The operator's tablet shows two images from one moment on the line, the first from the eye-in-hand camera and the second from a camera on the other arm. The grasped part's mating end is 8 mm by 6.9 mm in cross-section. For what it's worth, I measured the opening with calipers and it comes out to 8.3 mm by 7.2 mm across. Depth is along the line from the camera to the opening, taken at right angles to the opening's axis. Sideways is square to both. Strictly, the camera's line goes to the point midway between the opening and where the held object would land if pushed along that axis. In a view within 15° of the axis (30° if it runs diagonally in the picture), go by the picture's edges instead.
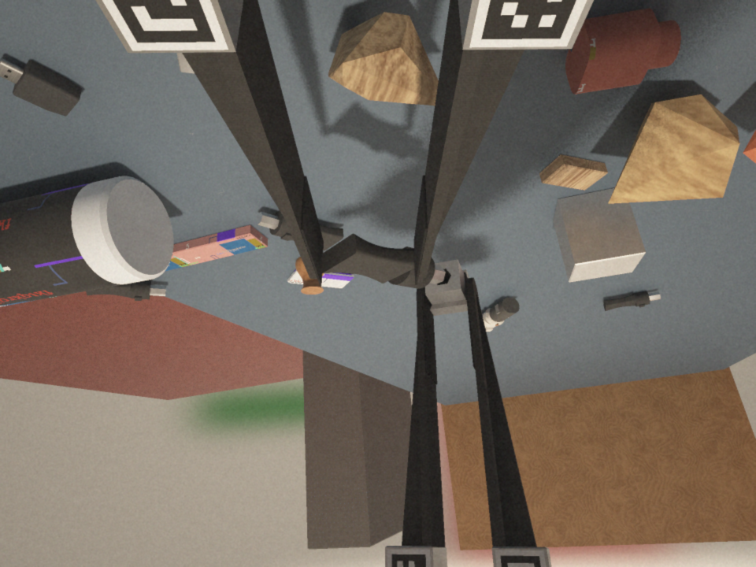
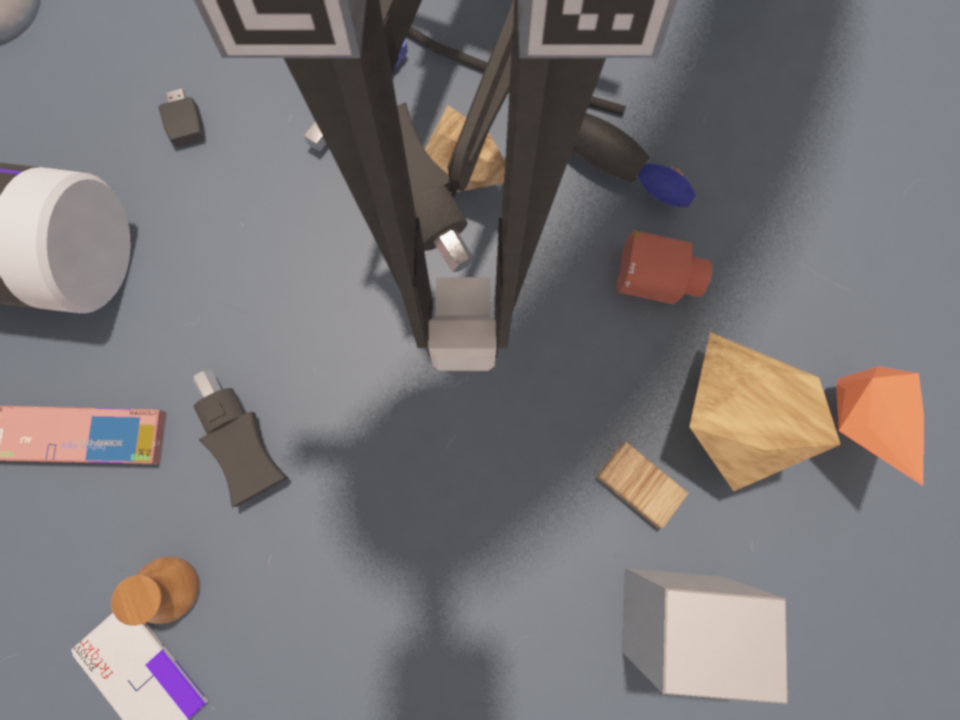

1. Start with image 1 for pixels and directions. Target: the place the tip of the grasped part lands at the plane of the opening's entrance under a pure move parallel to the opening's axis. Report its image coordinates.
(442, 281)
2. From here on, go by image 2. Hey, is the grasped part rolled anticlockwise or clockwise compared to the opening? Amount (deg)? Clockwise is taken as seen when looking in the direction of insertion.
0°
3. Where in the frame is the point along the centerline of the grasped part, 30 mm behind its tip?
(412, 184)
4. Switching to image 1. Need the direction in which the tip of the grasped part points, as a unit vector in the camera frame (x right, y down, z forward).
[0.77, 0.13, 0.63]
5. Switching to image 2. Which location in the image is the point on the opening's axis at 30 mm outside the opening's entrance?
(464, 200)
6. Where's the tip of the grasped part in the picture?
(463, 265)
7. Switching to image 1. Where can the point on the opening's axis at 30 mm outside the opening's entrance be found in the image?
(424, 243)
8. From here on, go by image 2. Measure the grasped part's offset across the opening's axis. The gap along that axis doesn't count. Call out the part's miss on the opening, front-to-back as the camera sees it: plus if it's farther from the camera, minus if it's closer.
-2 mm
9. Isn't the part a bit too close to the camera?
Yes
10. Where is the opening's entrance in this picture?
(463, 287)
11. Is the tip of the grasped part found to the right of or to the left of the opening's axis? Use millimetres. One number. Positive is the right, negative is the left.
0
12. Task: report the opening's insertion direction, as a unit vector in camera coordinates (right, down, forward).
[0.00, 0.96, -0.29]
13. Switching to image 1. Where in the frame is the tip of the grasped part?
(438, 275)
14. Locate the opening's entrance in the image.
(441, 276)
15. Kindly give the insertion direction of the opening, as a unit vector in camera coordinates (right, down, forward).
[0.33, 0.41, 0.85]
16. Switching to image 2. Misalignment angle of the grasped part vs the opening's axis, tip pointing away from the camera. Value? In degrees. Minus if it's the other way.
9
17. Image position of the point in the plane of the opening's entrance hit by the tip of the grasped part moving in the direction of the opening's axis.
(463, 284)
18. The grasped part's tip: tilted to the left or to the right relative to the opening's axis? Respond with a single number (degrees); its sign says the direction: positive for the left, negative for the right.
-31
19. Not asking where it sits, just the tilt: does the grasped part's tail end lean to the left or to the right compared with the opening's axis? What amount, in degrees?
left, 31°
